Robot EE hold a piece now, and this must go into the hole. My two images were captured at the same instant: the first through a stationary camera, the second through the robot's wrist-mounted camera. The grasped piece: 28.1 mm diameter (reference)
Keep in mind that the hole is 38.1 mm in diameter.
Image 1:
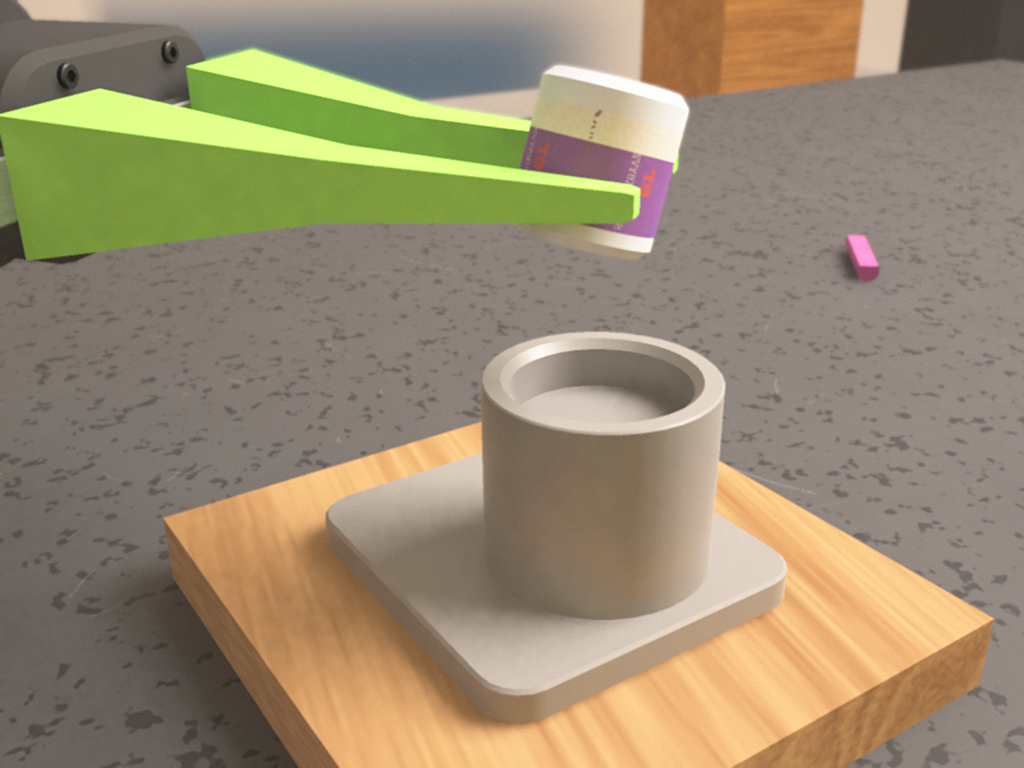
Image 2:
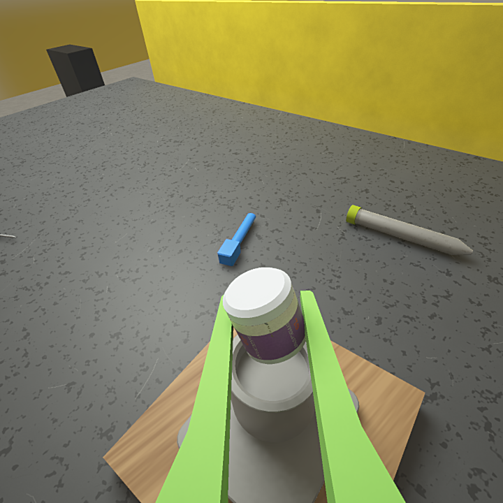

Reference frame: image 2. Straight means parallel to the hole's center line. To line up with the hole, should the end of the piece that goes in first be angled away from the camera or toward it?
away

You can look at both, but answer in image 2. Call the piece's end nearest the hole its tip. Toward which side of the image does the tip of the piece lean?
Right

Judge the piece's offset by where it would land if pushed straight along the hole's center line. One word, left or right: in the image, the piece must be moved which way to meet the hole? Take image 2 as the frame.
left

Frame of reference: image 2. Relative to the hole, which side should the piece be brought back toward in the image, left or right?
Left

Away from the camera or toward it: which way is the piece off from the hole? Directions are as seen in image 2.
toward

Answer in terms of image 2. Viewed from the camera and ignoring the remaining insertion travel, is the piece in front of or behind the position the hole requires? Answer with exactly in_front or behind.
in_front
